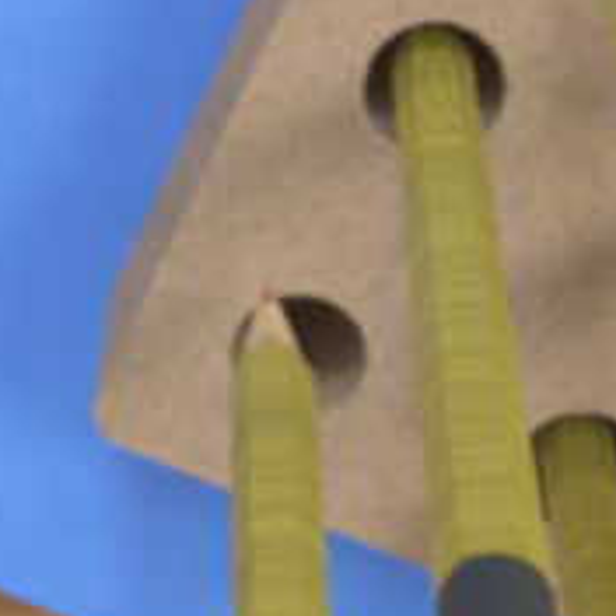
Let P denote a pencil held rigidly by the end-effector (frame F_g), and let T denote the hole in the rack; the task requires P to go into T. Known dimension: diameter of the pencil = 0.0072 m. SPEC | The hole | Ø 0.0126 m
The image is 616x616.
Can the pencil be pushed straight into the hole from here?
Not yet. Swing the pencil's rear end 2 deg left and 3 deg closer to the camera, pivoting on its leading end. Move the pencil 3.0 mm right and 8.7 mm farther from the camera. Then push it straight in.

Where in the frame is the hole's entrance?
(298, 357)

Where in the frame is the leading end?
(267, 291)

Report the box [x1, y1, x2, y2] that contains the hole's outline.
[230, 296, 366, 417]

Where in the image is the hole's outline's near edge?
(300, 296)

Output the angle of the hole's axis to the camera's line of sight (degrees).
27

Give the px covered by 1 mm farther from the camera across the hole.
9.7

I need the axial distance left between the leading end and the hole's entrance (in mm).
4.2

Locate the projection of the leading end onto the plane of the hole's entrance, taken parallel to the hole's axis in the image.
(268, 271)
